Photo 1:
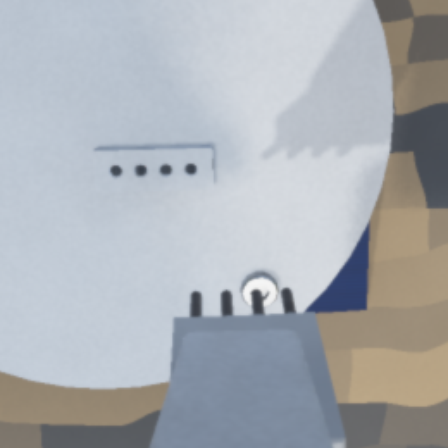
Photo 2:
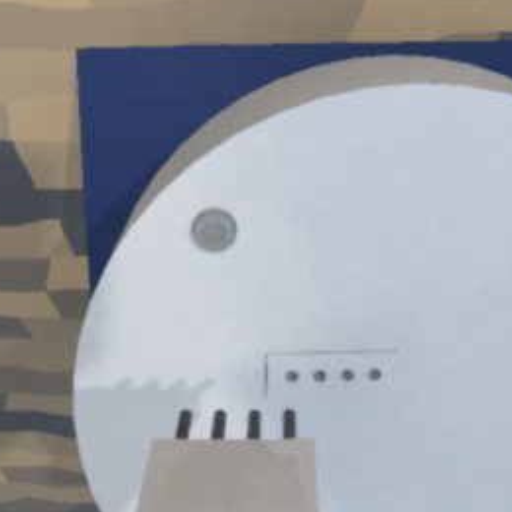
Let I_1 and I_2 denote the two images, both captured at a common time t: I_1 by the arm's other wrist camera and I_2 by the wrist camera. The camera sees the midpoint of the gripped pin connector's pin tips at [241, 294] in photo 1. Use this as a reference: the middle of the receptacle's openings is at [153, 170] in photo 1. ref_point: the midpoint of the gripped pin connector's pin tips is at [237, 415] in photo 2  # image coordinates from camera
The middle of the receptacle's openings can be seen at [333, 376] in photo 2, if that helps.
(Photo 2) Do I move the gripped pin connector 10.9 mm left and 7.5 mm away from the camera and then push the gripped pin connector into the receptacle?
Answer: Not yet. That move goes the wrong way. Shift the gripped pin connector 10.9 mm right and 7.5 mm away from the camera. Then guide it straight in.
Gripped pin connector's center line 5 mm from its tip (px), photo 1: [243, 314]
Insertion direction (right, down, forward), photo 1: [-0.03, -0.18, 0.98]
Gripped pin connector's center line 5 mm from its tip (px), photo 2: [235, 438]
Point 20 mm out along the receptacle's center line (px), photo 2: [342, 454]
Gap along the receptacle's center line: 24.2 mm
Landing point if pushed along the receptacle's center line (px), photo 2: [244, 325]
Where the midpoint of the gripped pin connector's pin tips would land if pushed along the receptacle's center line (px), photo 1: [234, 216]
